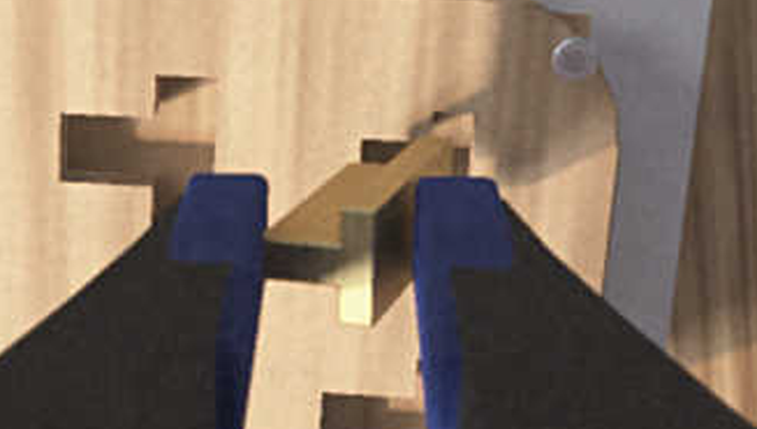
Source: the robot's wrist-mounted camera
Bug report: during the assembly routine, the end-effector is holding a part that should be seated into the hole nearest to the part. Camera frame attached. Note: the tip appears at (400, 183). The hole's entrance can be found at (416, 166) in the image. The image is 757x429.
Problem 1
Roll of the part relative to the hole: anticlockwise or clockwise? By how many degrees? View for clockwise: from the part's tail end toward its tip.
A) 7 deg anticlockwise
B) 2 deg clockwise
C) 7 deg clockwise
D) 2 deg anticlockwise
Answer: D

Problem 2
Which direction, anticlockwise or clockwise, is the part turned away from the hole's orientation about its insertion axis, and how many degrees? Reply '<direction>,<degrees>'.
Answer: anticlockwise,2

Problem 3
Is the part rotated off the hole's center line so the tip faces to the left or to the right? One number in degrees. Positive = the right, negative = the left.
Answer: 15

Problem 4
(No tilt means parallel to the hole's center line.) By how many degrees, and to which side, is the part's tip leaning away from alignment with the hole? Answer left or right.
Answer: 15 degrees, right

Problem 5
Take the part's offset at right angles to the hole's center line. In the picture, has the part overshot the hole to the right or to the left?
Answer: It has overshot to the left.

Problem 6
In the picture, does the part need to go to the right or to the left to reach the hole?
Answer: It needs to go to the right.

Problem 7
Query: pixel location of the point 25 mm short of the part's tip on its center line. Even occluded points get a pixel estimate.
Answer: (330, 250)

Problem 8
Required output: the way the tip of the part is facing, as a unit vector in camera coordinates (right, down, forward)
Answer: [0.35, -0.30, 0.89]

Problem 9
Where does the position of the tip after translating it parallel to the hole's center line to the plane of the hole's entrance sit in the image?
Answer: (398, 170)

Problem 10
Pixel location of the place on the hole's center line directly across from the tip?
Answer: (418, 180)
